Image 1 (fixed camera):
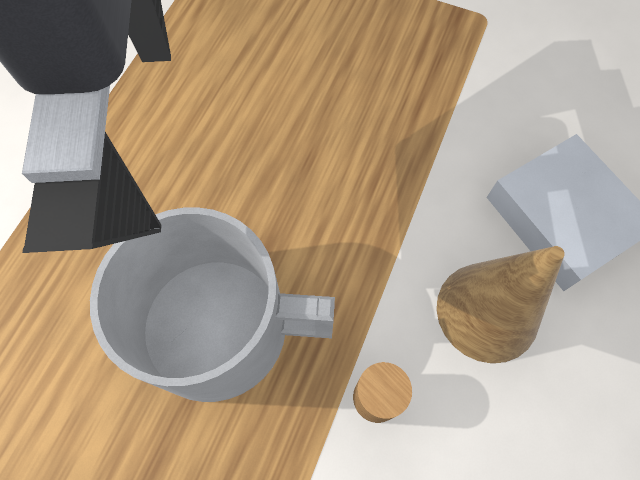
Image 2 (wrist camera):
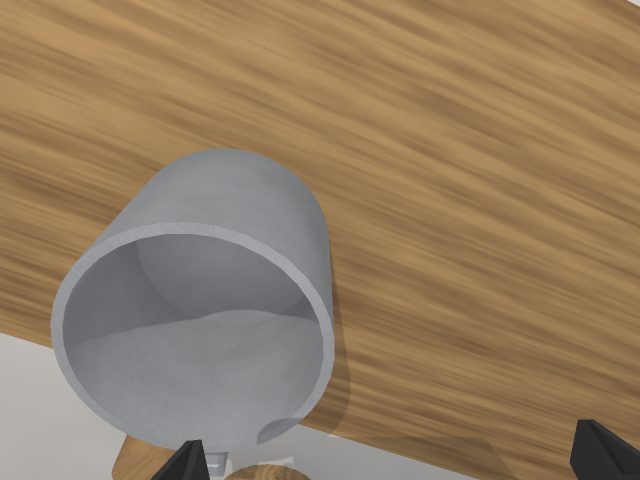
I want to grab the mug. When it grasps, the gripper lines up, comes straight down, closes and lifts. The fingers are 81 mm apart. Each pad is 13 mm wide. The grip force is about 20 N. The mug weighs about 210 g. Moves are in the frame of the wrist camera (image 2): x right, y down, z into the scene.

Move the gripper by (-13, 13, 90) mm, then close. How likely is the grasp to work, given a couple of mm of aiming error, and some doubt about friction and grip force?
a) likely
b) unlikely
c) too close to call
b

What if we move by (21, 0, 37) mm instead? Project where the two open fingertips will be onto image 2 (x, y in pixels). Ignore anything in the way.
(306, 406) and (583, 391)

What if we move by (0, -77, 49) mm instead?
(240, 152) and (496, 135)

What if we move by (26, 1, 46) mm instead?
(321, 401) and (583, 387)
